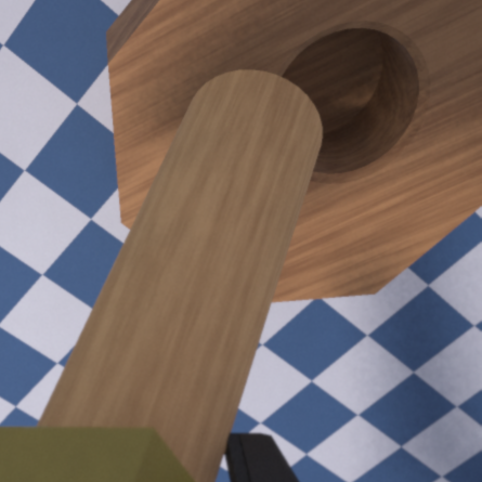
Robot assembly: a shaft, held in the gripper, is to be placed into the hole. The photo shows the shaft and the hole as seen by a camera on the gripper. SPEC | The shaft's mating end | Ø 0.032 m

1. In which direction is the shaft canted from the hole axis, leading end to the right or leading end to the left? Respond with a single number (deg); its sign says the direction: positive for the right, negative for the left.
21

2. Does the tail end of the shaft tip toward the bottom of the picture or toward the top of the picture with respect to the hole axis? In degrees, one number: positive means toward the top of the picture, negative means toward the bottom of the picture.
-19

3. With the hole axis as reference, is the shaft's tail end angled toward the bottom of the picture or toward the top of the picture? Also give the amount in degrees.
19 degrees down
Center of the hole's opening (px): [346, 107]
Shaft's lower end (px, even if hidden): [254, 125]
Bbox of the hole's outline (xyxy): [273, 30, 421, 176]
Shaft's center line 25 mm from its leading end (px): [226, 196]
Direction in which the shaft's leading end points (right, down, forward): [0.35, -0.77, 0.53]
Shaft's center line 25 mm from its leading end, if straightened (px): [275, 166]
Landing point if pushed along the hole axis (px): [245, 107]
